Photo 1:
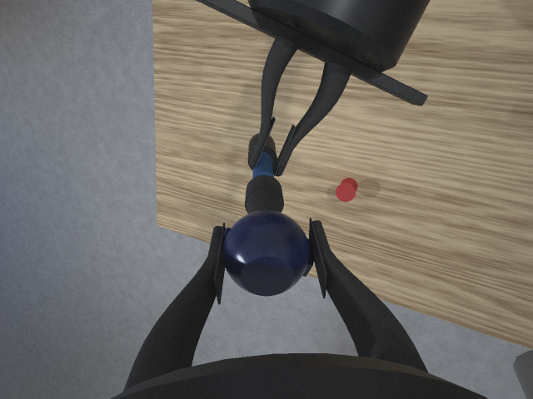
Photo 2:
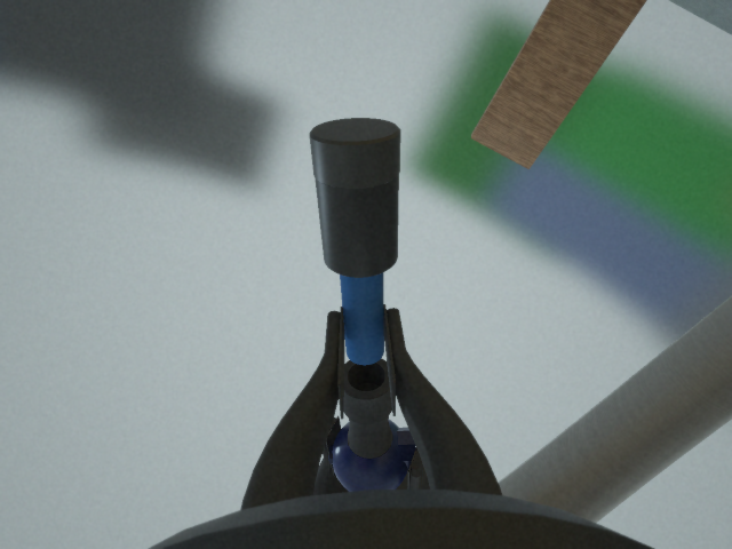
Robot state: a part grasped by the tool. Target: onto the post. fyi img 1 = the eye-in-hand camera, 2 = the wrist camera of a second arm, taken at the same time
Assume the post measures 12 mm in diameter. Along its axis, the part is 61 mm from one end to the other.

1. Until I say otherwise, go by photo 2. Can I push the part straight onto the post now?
Yes. It's lined up and straight, so slide it straight on.
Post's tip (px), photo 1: [263, 182]
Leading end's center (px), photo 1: [263, 191]
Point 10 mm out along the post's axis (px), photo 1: [263, 189]
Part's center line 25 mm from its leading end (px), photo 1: [264, 217]
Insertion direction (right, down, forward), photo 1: [-0.03, -0.46, 0.89]
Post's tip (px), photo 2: [365, 350]
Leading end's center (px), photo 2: [366, 375]
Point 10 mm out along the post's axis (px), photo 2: [366, 372]
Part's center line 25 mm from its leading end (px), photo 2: [368, 420]
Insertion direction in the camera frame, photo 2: [-0.03, -0.82, -0.57]
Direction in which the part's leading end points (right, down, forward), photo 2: [-0.03, -0.80, -0.59]
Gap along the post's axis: 1.16 cm
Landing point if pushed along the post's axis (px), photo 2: [365, 350]
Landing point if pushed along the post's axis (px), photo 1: [263, 182]
